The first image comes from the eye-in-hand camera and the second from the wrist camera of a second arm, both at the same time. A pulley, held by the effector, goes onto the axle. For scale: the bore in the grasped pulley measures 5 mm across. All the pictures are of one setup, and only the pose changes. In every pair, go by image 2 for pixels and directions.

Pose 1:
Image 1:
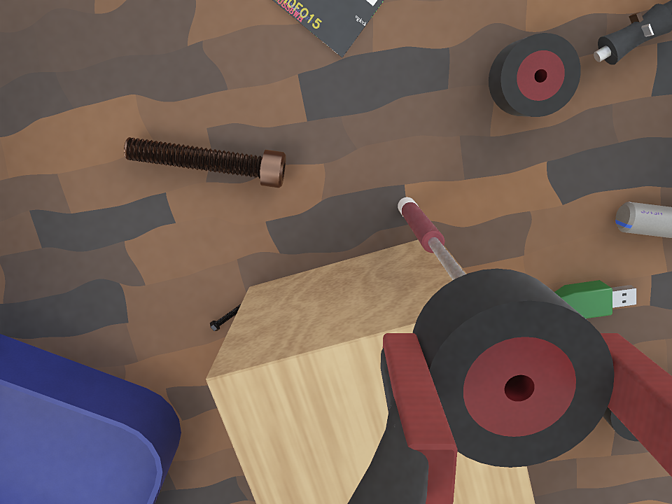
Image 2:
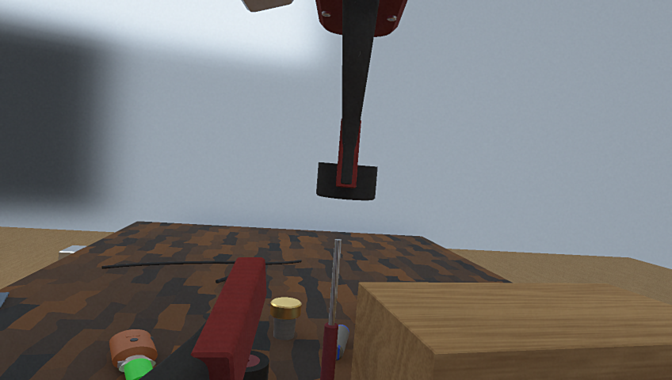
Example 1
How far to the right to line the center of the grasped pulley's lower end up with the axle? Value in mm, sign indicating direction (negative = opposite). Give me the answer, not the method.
-2.0

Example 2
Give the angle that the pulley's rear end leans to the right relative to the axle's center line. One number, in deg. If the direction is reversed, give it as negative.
0.0

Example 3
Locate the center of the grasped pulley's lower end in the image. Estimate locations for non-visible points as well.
x=345, y=197

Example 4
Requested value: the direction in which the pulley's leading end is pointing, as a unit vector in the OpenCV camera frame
[-0.08, 1.00, 0.06]

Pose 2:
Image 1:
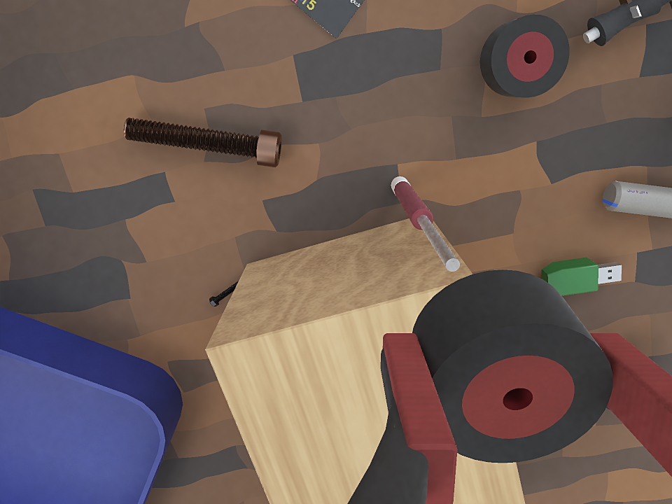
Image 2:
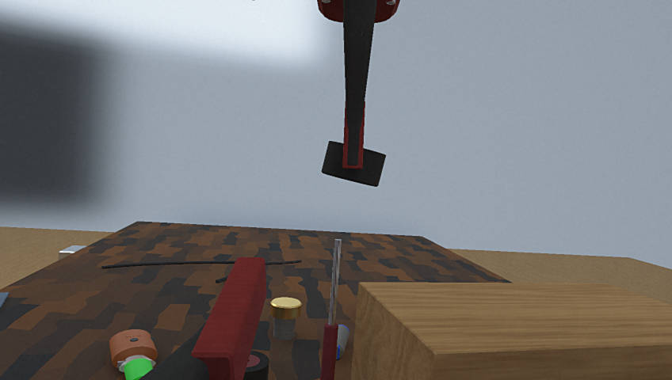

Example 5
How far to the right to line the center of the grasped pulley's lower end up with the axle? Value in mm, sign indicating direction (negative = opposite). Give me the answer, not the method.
-3.4

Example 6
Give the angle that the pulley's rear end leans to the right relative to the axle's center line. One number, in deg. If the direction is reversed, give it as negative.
9.7

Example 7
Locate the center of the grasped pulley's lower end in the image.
x=349, y=179

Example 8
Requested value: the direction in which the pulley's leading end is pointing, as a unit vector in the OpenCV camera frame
[-0.24, 0.97, 0.05]

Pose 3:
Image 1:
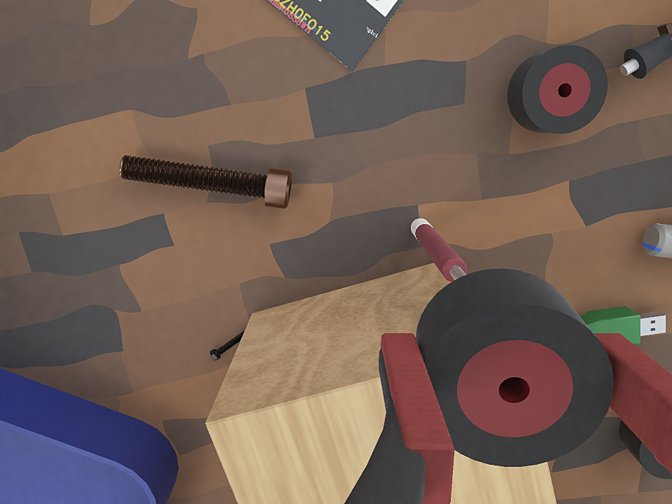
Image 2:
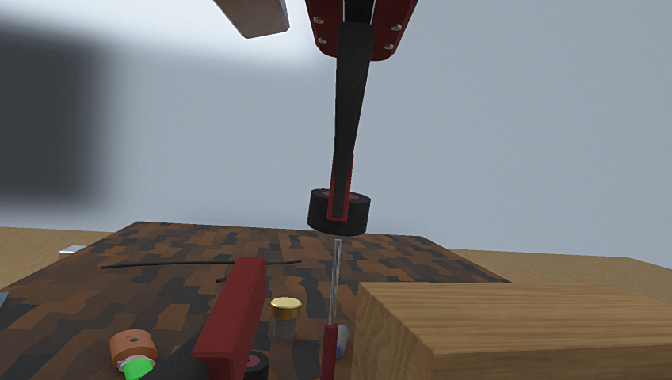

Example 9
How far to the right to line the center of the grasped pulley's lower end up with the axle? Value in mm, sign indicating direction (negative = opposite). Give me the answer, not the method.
1.5

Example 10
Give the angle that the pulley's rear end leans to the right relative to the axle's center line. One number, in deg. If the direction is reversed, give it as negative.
3.6

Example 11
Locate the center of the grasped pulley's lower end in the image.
x=336, y=227

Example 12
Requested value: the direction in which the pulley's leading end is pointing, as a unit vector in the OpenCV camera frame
[-0.14, 0.98, 0.17]

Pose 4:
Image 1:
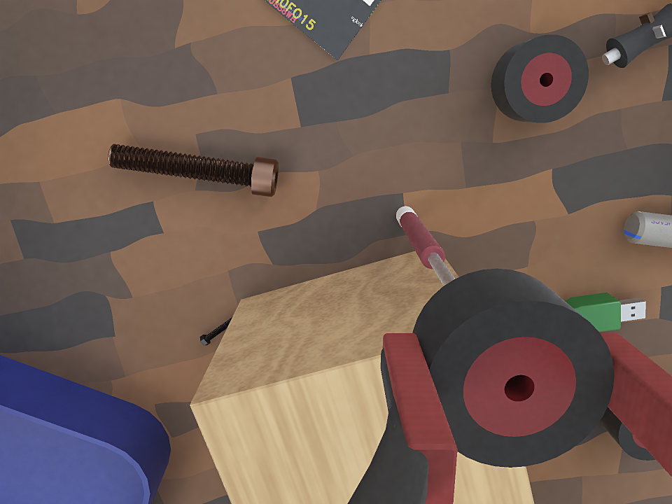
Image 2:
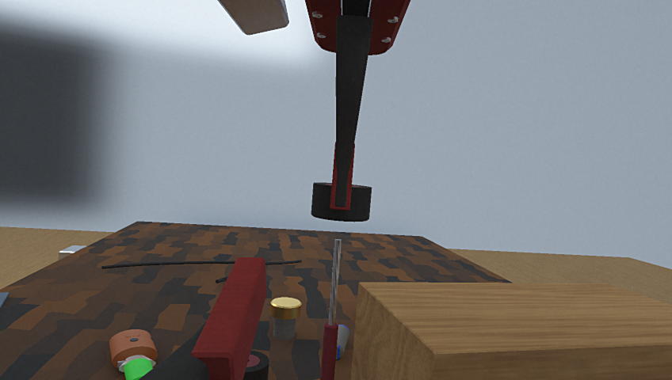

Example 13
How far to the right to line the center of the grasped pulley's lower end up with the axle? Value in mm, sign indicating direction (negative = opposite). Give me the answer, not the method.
0.0

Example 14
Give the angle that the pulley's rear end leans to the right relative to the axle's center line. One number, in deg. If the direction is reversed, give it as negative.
0.0

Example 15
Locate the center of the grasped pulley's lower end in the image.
x=340, y=217

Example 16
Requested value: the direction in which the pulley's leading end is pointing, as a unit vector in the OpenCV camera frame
[-0.08, 1.00, 0.06]

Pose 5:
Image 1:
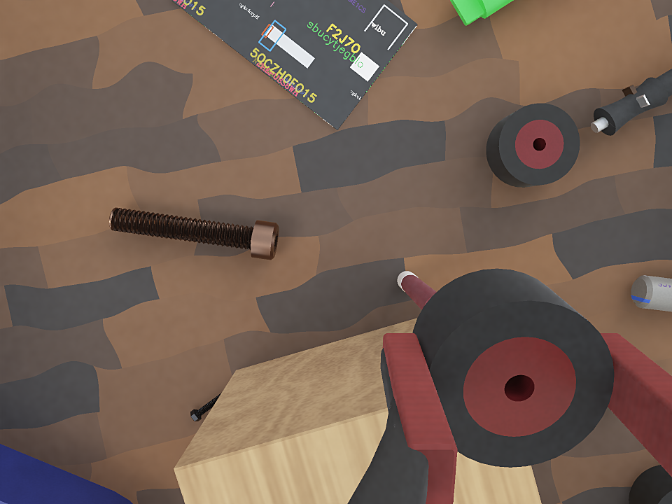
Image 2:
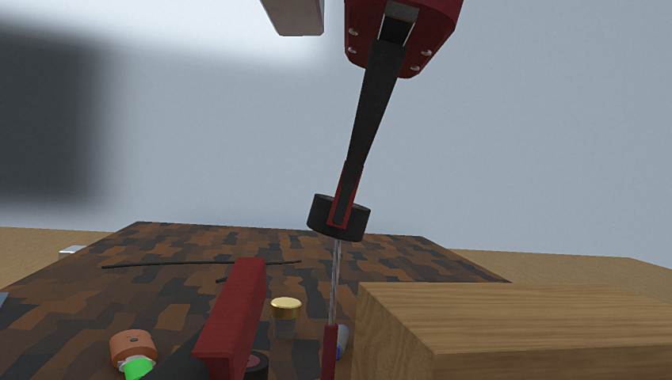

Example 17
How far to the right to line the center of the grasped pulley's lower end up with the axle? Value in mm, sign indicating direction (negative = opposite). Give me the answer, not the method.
2.6

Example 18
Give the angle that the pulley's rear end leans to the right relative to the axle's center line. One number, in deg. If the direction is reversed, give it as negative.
11.8

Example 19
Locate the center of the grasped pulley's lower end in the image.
x=333, y=232

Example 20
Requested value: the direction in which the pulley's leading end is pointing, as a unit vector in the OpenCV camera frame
[-0.28, 0.96, 0.06]

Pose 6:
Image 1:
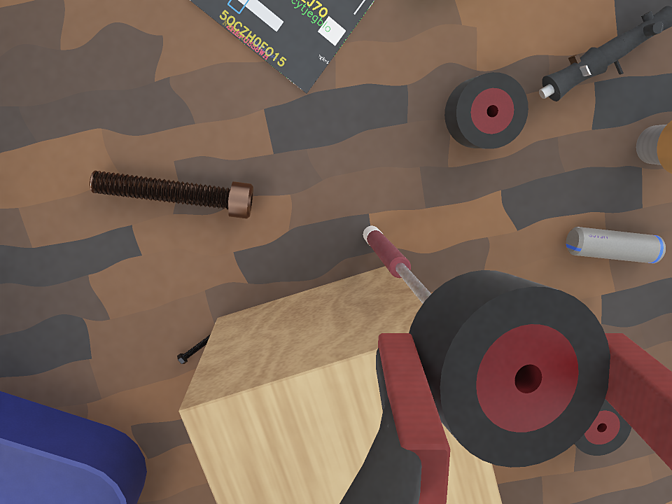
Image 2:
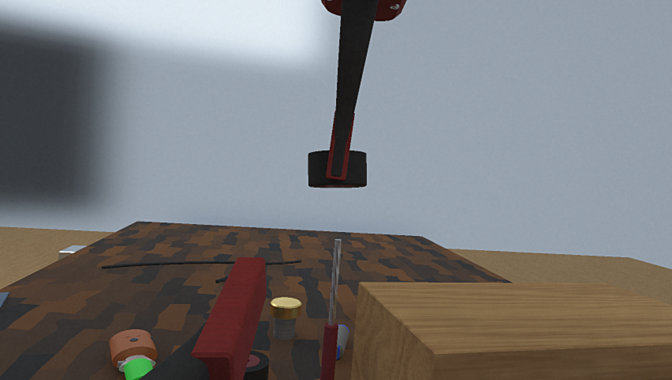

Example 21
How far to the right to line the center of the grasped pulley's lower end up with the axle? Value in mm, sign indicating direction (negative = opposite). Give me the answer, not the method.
2.7

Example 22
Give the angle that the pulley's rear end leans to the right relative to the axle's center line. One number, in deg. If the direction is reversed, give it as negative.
-4.8

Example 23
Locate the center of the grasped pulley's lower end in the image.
x=337, y=186

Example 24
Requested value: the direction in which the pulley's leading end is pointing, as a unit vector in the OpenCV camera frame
[0.00, 1.00, -0.06]
